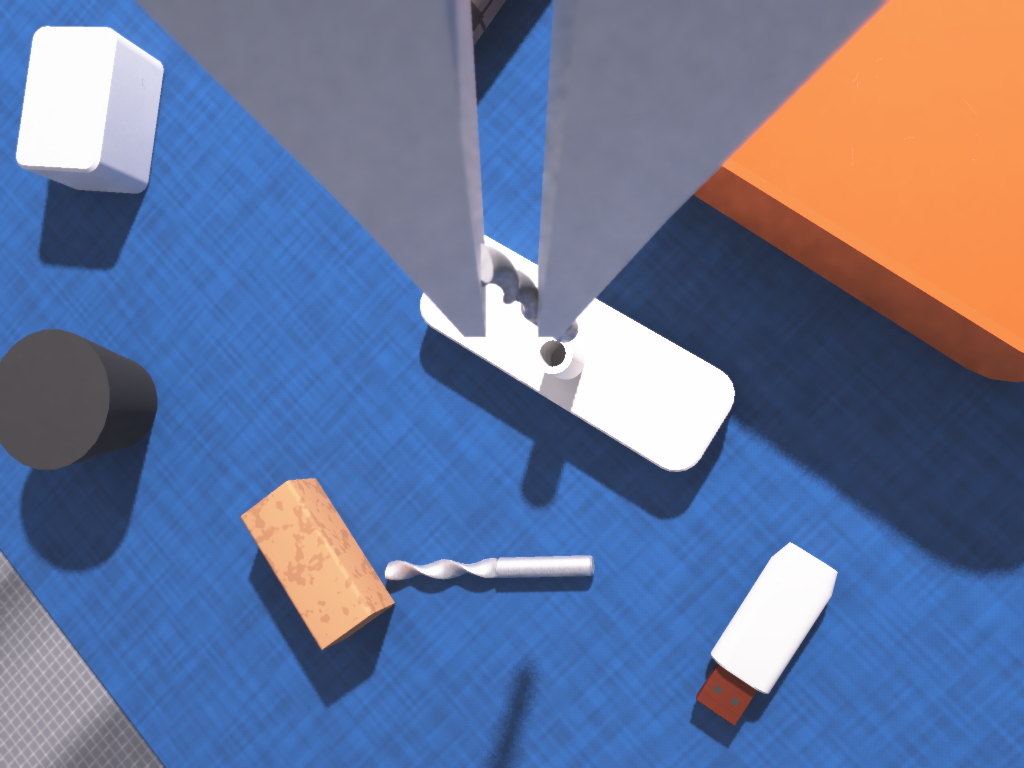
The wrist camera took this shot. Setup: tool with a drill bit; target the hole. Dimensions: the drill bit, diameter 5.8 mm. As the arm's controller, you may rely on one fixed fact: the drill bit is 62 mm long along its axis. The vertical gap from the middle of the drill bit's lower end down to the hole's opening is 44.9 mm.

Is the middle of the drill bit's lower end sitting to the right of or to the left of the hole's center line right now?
right
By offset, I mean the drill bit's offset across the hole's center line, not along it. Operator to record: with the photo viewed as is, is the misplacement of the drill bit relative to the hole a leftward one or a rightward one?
Rightward
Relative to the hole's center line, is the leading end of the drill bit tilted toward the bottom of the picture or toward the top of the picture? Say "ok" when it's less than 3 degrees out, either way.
ok
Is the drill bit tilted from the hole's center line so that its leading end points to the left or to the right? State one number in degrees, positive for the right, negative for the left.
0
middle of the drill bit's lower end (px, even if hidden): (565, 329)
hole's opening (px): (552, 353)
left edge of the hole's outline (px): (539, 353)
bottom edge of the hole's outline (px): (552, 366)
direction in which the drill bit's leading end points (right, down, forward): [0.24, 0.09, 0.97]
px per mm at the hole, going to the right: 3.8
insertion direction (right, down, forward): [0.23, 0.07, 0.97]
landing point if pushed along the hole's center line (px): (596, 351)
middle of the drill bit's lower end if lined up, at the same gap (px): (511, 332)
